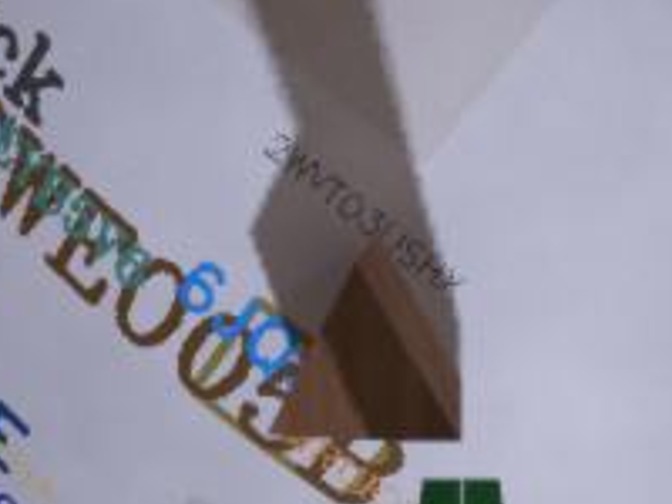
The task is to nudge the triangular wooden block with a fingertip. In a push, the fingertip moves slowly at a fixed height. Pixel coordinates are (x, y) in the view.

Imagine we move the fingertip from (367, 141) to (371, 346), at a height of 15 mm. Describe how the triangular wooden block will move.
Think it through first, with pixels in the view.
In the view, it goes mostly down.
The center of mass is at (371, 355).
The push's line passes through the center of mass.
Pushing down, through the center of mass, slides it with almost no turn.
Answer: It slides along with almost no turn.
